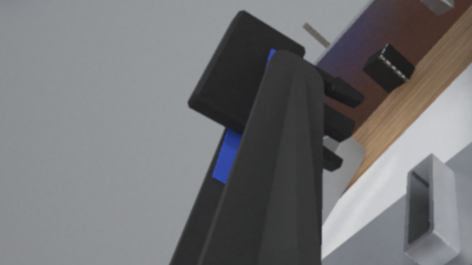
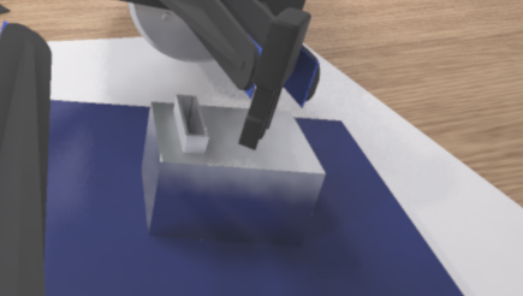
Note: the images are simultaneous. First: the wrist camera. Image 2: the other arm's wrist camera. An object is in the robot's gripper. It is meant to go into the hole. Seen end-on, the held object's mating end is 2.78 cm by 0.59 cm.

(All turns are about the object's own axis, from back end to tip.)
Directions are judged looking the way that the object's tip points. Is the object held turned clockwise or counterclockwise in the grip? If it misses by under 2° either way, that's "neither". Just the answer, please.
clockwise
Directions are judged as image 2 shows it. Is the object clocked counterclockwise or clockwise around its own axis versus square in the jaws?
clockwise
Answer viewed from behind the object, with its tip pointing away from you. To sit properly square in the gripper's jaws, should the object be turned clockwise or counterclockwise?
counterclockwise
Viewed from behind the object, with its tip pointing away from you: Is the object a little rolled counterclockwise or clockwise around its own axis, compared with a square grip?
clockwise
